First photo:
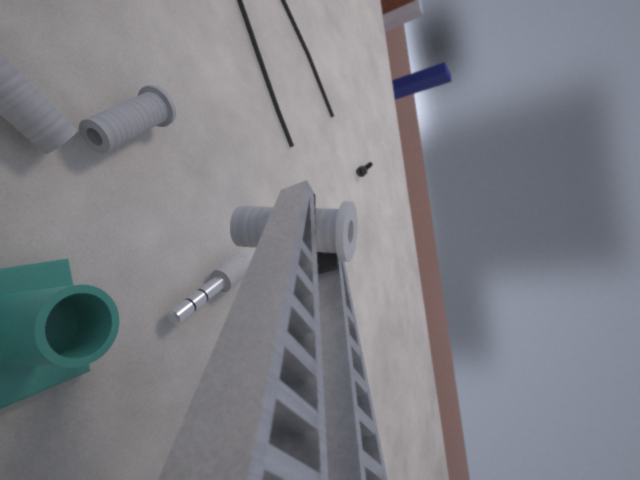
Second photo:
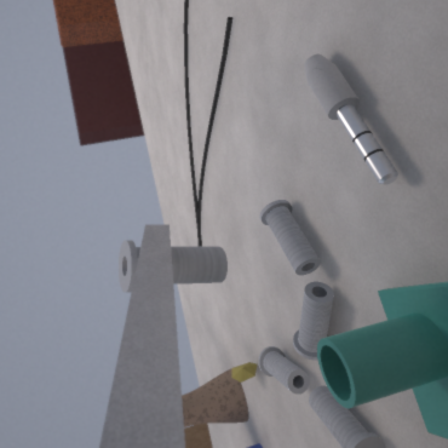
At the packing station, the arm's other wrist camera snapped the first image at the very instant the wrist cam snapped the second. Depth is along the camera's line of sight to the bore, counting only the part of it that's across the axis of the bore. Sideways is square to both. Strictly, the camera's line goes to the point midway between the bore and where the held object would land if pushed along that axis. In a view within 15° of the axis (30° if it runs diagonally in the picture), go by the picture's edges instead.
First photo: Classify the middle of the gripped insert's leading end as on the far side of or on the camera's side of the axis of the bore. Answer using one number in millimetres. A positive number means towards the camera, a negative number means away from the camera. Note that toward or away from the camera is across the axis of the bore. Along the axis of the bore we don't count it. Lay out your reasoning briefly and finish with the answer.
The first photo: leading end at [240, 226], bore at [80, 325]
The second photo: leading end at [219, 264], bore at [334, 372]
Let g be the gap along the axis, d the offset away from the first photo's camera, and s the offset downward in the first photo
s ≈ -19.8 mm
In the first photo it looks 37.3 mm out along the axis: 0.47 g + 0.86 d + 0.17 s = 37.3
In the second photo it looks 22.2 mm out along the axis: 0.91 g - 0.12 d - 0.4 s = 22.2
Solving: g = 20.5 mm, d = 36.1 mm
So: -36.1
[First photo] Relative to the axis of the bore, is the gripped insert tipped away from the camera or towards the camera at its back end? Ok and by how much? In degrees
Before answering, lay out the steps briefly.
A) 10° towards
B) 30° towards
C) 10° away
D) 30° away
If it were straight, the gripped insert would be seen about 50° from end-on
It's seen about 60° from end-on
Its back end leans 60 - 50 = 10° away from the camera, so its leading end points towards the camera
So: C
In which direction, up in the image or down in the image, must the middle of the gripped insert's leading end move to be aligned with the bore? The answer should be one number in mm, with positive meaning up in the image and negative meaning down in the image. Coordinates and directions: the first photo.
-19.8
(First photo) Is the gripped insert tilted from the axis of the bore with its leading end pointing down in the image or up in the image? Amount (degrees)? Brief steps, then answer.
Leading end at [240, 226]
30 mm back along its center line: [340, 231]
If it were straight, that would be at [331, 208]
The difference has a component of 21.7 px down in the image
At about 3.85 px/mm, that's 21.7 / 3.85 = 5.6 mm
Its back end leans asin(5.6 / 30) = 11° that way, so its leading end points up in the image
So: up, 11°
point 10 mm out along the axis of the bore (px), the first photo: [106, 324]
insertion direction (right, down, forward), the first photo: [-0.87, 0.13, 0.48]
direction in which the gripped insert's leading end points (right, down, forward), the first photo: [-0.95, -0.05, 0.31]
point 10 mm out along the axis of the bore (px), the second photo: [303, 381]
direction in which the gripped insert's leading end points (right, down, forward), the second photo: [0.94, 0.07, 0.34]
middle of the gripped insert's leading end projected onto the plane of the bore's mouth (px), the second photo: [274, 251]
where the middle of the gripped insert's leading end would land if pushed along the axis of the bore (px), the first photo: [191, 235]
